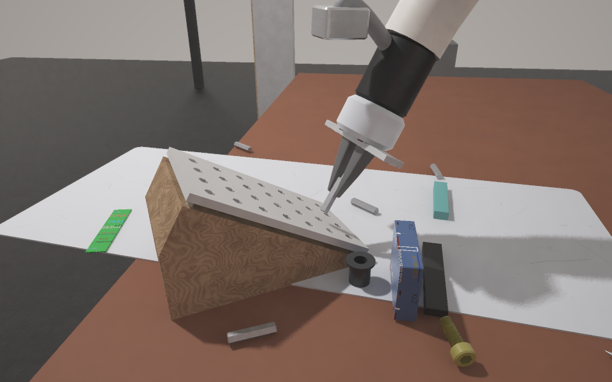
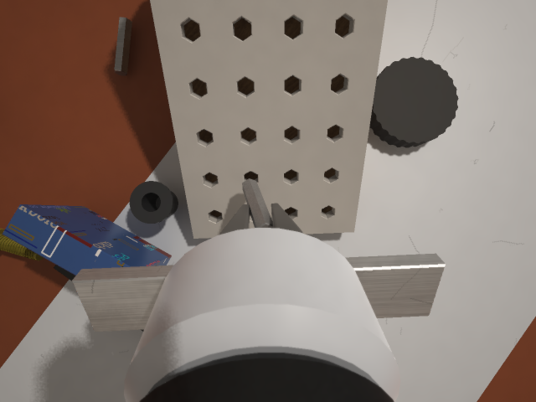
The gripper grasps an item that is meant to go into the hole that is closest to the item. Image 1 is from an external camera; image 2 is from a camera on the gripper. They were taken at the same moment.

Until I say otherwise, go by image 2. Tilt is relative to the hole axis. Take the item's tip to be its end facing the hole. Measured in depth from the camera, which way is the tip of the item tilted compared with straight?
Toward the camera
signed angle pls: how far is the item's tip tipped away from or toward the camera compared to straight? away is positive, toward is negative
-8°
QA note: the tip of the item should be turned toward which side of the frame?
Right
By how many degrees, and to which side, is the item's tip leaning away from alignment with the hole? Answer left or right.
13 degrees, left
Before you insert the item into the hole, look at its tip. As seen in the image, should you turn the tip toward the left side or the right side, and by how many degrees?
The right side, 13 degrees
